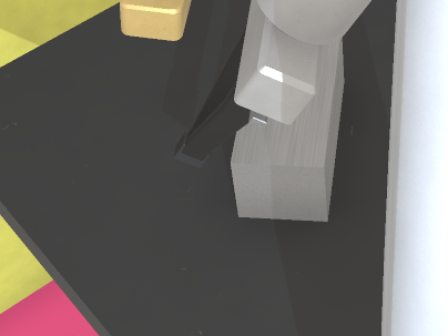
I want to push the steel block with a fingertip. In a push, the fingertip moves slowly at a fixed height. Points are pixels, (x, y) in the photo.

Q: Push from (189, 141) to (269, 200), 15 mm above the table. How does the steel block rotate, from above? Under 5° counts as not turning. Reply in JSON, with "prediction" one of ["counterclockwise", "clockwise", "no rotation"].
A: {"prediction": "counterclockwise"}
